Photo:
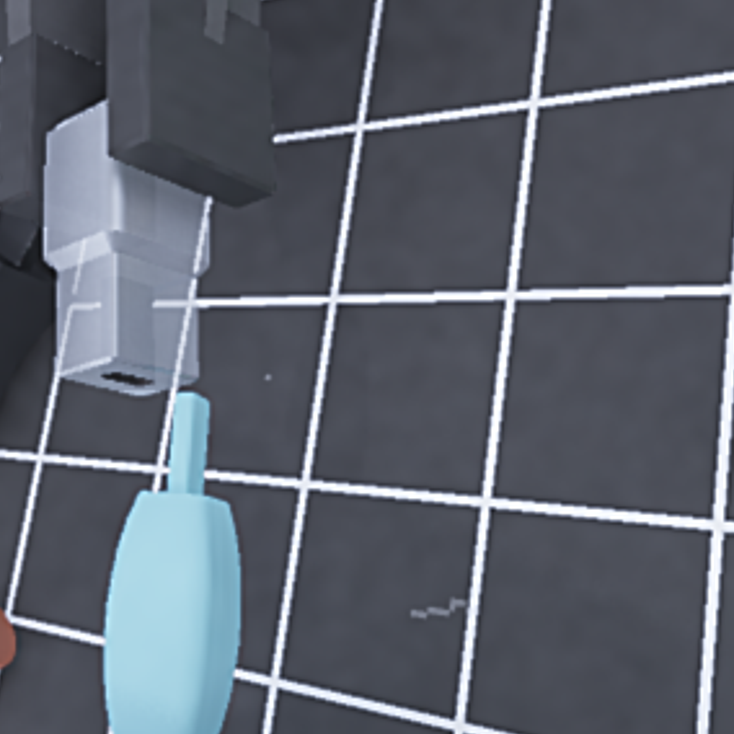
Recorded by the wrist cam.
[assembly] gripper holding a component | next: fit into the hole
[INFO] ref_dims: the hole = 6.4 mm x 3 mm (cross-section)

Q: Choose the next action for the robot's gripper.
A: Tilt the component's tail end 5.6° right and 4.9° closer to the camera, pivoting on its leading end. Twist it 24.4° counterclockwise, as seen from its tail end. Move the component 6.9 mm left and 0.8 mm closer to the camera. Then guide it straight in.

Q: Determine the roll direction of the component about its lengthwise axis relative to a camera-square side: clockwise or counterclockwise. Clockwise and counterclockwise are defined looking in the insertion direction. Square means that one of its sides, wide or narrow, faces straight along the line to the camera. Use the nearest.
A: counterclockwise

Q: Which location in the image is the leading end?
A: (193, 397)

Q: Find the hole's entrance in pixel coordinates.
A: (127, 379)

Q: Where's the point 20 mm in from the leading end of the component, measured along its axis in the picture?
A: (177, 589)

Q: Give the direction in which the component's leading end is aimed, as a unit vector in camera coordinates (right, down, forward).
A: [0.09, -0.97, 0.23]

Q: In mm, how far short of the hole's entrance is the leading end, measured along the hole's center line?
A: 1.8 mm

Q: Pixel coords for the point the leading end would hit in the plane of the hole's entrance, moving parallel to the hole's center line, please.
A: (192, 380)
